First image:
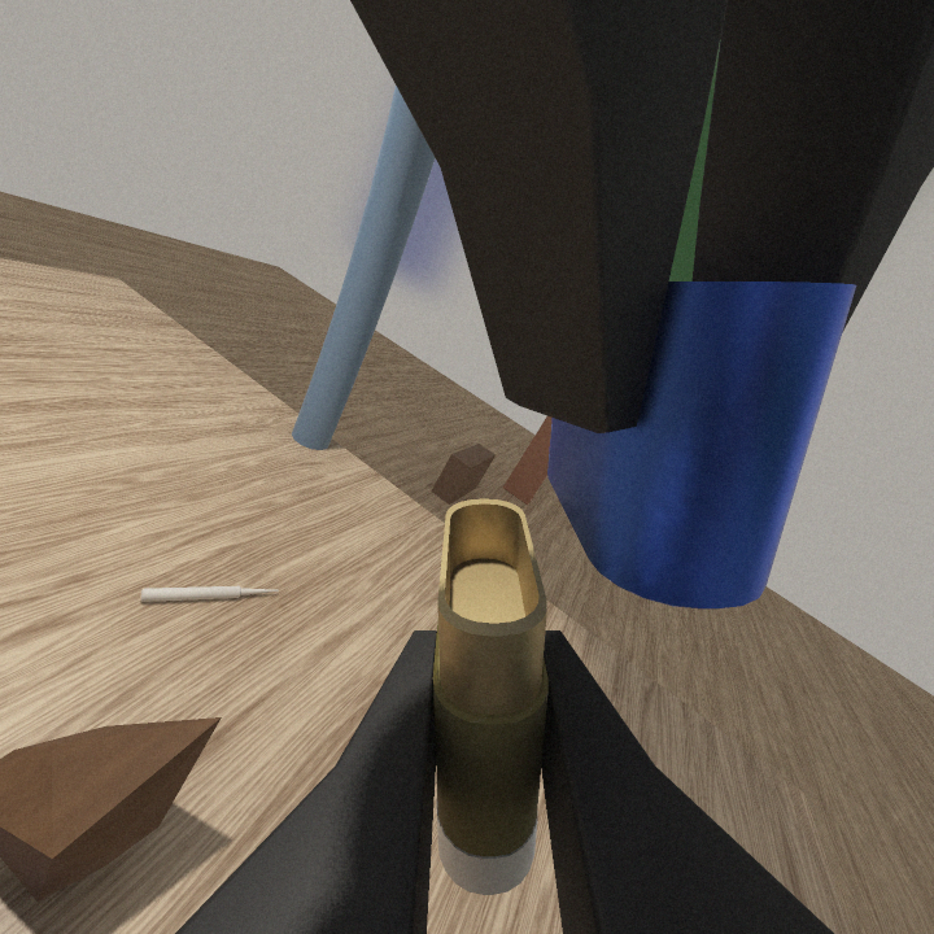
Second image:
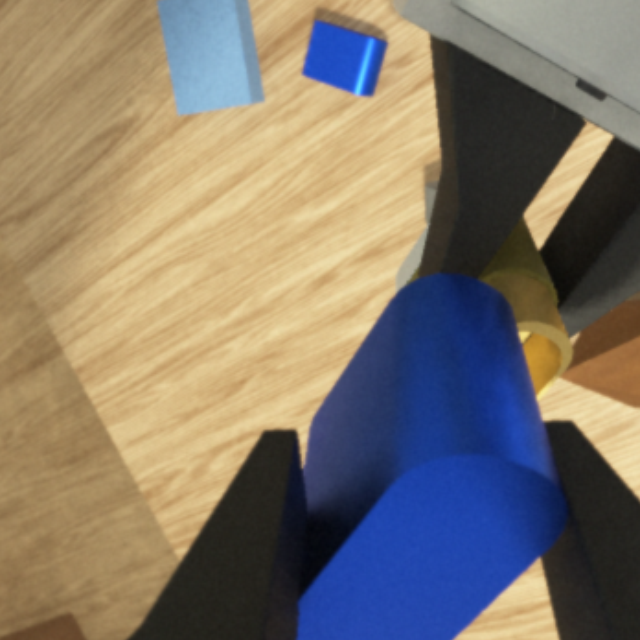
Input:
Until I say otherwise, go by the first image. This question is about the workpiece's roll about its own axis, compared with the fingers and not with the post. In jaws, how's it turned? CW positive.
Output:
+29°

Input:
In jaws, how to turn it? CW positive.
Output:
-29°

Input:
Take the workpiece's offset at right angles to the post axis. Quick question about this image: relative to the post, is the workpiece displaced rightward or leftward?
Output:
It's displaced rightward.

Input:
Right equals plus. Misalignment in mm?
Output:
21.7 mm

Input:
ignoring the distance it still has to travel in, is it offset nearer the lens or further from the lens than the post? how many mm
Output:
nearer the lens, 0.6 mm

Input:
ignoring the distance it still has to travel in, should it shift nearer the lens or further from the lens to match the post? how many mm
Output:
further from the lens, 0.6 mm
